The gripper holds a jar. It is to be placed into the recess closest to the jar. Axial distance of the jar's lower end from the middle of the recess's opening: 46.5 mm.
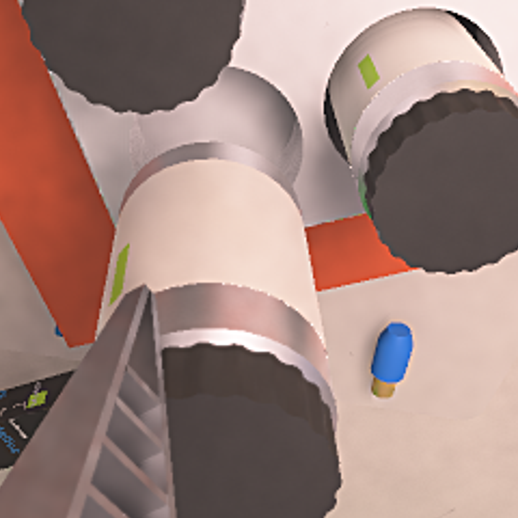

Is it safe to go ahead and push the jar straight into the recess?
Not yet. Shift the jar 2.6 mm farther from the camera. Then push it straight in.

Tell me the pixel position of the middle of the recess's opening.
x=216, y=151

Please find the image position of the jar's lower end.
x=211, y=222

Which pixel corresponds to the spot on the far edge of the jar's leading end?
x=211, y=289

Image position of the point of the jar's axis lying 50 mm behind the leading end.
x=210, y=348

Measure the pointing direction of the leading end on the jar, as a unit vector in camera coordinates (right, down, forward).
[-0.04, -0.62, 0.79]

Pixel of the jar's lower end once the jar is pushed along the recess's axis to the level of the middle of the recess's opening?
x=211, y=143

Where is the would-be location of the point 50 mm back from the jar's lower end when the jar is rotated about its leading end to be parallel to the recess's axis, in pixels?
x=209, y=349

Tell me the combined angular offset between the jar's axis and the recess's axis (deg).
0°
